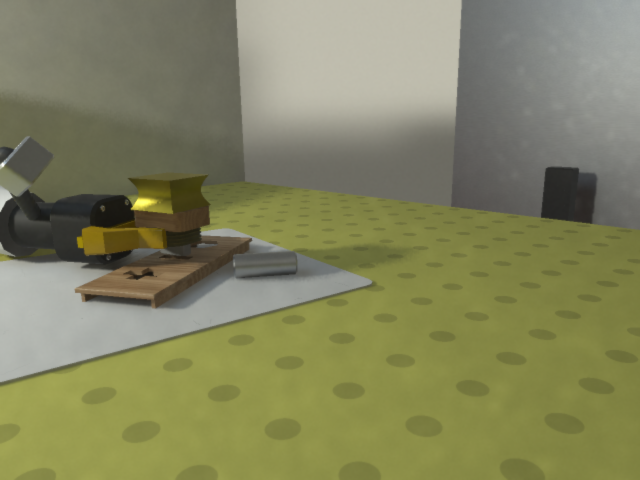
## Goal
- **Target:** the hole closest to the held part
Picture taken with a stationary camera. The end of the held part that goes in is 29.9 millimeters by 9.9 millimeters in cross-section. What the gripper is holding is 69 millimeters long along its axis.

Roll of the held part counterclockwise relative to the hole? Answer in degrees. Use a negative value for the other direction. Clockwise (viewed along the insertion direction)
-14

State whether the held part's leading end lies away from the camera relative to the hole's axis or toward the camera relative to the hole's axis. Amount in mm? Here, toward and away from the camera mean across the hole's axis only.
Unclear from this view: probably between 6.0 mm toward and 10.0 mm away. I'd look again from closer, or from another side.

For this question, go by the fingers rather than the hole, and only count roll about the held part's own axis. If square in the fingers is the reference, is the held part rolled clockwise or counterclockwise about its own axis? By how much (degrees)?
clockwise, 14°
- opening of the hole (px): [176, 257]
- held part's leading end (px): [175, 253]
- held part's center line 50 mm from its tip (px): [170, 198]
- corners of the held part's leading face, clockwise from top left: [160, 252], [168, 250], [191, 253], [183, 256]
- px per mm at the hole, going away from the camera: 0.3
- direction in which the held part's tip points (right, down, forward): [0.01, 0.97, 0.25]
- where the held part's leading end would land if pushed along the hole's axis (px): [176, 257]
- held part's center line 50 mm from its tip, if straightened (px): [170, 198]
